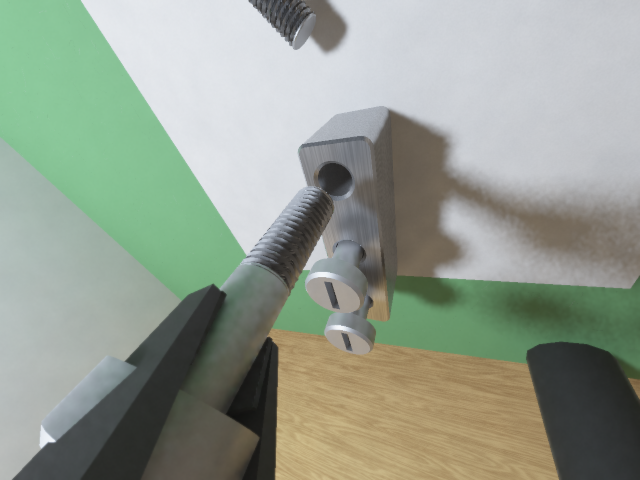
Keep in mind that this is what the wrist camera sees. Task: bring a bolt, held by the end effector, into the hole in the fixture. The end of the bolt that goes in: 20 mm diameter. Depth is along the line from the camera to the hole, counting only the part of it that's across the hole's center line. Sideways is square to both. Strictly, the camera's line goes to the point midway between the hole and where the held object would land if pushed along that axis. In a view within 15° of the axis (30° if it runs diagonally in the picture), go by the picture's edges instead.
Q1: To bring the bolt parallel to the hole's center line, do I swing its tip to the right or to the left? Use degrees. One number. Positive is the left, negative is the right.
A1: 0
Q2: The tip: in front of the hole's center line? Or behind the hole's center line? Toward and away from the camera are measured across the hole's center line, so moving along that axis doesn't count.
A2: In front
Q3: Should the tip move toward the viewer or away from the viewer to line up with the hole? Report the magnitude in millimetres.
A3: 3.4 mm away
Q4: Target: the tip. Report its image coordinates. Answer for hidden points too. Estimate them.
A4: [315, 203]
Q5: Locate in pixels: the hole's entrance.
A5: [333, 182]
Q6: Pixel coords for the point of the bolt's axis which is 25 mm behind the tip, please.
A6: [293, 236]
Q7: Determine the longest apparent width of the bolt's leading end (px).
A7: 38
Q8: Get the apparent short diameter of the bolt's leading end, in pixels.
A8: 29
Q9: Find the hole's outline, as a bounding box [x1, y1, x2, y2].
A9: [316, 164, 351, 197]
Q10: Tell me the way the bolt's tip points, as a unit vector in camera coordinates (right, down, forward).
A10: [0.34, -0.64, 0.69]
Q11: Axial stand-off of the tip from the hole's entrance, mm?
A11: 29.6 mm
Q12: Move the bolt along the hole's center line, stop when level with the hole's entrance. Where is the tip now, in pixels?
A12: [334, 175]
